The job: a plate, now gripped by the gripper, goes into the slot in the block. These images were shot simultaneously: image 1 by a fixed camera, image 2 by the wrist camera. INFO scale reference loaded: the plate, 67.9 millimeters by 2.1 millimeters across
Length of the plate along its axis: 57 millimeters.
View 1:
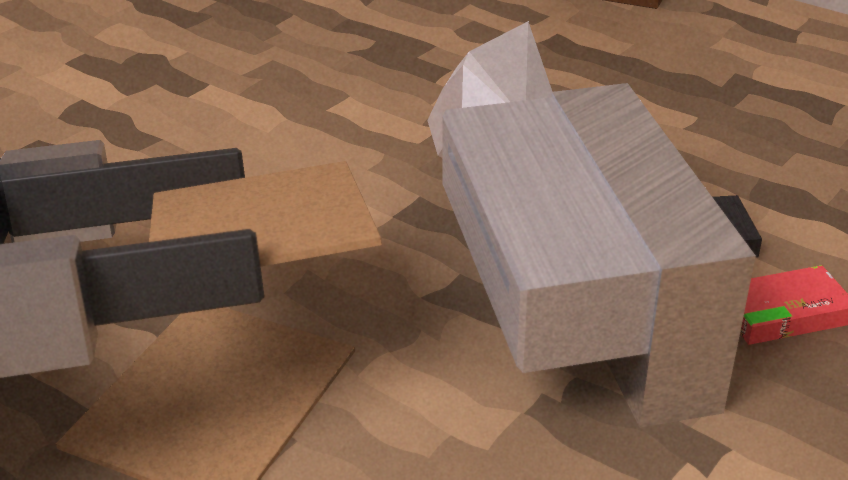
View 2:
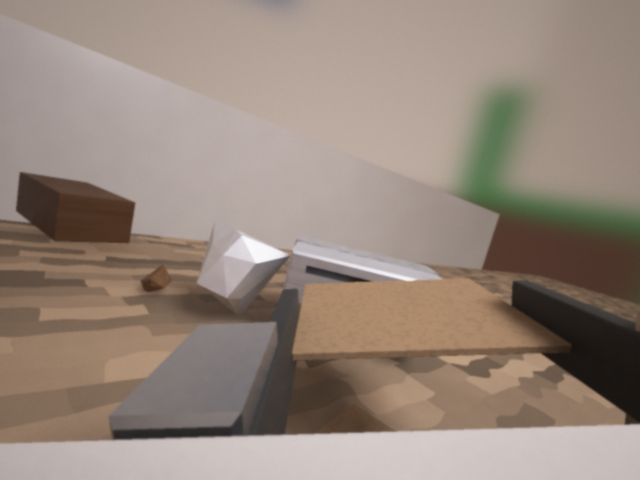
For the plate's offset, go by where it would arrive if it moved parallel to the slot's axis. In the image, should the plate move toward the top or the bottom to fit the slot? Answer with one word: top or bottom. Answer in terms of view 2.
bottom
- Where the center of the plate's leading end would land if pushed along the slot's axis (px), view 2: (374, 267)
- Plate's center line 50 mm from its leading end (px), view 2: (422, 339)
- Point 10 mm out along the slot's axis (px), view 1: (441, 216)

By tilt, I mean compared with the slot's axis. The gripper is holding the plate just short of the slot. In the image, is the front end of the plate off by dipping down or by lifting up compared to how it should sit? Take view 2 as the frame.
up
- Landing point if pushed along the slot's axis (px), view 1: (475, 183)

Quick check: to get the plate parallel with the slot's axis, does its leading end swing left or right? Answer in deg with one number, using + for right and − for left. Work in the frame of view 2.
-0.3
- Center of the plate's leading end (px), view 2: (386, 283)

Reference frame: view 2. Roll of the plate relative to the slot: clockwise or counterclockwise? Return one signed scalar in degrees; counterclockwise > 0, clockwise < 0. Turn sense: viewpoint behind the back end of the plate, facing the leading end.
15.9

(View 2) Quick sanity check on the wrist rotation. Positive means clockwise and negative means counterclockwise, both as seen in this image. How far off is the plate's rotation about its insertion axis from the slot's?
-15.9°
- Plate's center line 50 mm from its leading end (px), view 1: (177, 230)
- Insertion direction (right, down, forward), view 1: [0.98, -0.13, 0.16]
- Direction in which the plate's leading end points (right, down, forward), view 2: [0.01, -0.20, 0.98]
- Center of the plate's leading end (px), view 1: (362, 198)
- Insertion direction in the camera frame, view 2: [0.01, -0.15, 0.99]
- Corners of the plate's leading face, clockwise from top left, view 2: (307, 283), (466, 278), (466, 283), (307, 288)
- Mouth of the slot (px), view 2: (371, 284)
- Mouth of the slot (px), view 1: (475, 211)
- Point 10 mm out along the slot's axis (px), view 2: (374, 289)

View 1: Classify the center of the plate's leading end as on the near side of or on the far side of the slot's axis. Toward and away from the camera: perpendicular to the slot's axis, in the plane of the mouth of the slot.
Near side

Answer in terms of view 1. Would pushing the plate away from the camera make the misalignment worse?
No
